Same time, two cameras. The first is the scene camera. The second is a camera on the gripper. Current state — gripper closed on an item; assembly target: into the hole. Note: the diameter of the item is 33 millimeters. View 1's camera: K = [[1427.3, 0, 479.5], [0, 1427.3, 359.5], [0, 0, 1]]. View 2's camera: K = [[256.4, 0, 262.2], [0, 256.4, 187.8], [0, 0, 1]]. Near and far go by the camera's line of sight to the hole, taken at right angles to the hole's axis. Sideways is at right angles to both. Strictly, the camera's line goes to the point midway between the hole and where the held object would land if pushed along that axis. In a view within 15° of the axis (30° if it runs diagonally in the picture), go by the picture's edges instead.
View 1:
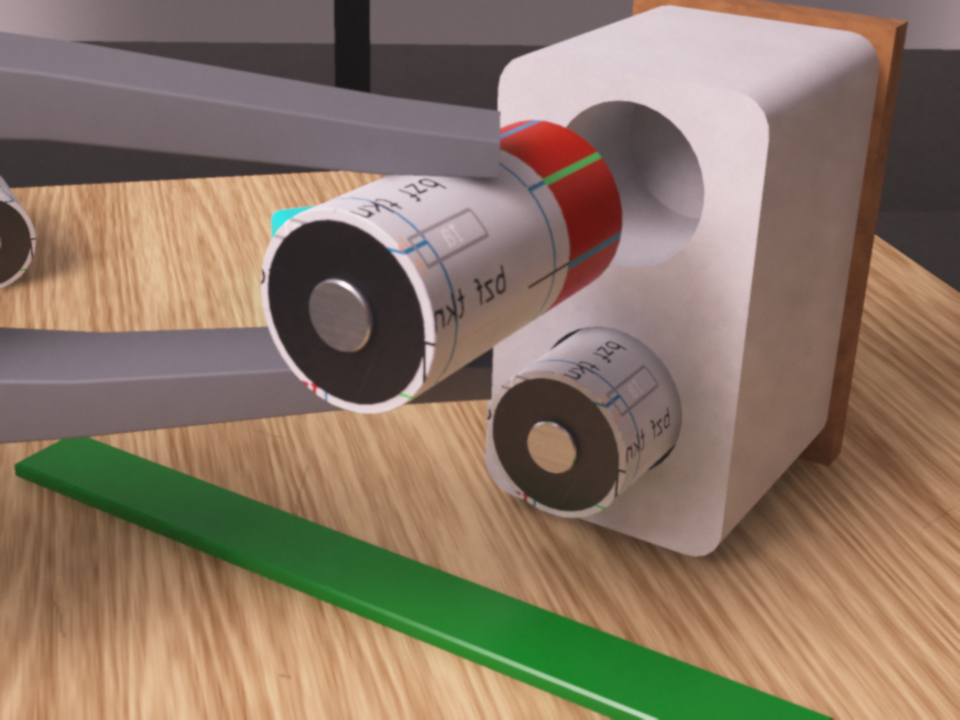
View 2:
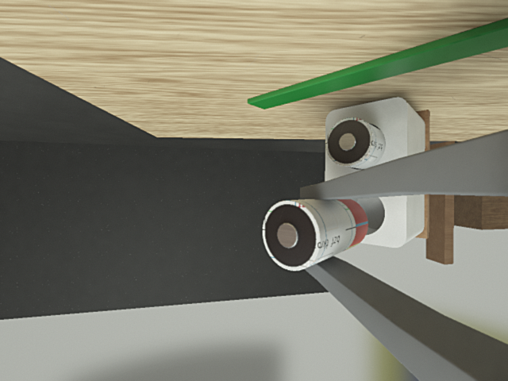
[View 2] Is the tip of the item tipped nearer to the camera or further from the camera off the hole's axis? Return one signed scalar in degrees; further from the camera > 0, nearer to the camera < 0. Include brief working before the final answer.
Tip at [342, 222]
50 mm back along its center line: [300, 232]
If it were straight, that would be at [300, 232]
The difference has a component of 0.0 px further from the camera
At about 1.65 px/mm, that's 0.0 / 1.65 = 0.0 mm
Its rear end leans asin(0.0 / 50) = 0° that way
Answer: 0

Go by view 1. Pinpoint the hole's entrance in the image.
[625, 185]

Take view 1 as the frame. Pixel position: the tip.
[543, 207]

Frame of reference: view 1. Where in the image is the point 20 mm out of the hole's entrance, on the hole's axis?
[578, 211]

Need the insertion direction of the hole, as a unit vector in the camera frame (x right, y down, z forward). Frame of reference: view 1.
[0.53, -0.35, 0.77]

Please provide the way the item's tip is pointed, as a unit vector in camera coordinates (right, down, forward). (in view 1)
[0.53, -0.35, 0.77]

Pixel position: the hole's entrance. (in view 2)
[360, 212]

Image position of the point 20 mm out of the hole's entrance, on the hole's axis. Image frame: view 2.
[349, 214]

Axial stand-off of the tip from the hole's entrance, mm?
32.9 mm

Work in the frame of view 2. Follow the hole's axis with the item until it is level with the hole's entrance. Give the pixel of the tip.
[361, 217]

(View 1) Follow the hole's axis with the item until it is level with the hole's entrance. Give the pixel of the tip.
[624, 164]
